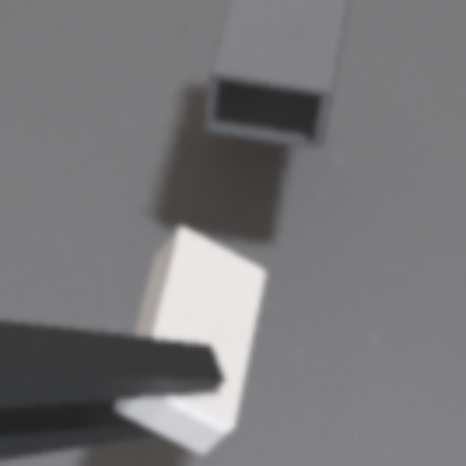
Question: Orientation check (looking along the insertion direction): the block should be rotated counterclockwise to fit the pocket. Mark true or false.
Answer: True
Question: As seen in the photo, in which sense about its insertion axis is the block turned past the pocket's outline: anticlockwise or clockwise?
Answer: clockwise
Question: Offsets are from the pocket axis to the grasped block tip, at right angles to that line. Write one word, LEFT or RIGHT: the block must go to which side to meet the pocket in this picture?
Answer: RIGHT
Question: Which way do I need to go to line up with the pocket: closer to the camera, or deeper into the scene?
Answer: Deeper into the scene.
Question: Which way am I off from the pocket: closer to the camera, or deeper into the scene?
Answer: Closer to the camera.
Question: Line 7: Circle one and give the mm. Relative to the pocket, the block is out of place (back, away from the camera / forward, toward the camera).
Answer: Forward, toward the camera, 2 mm
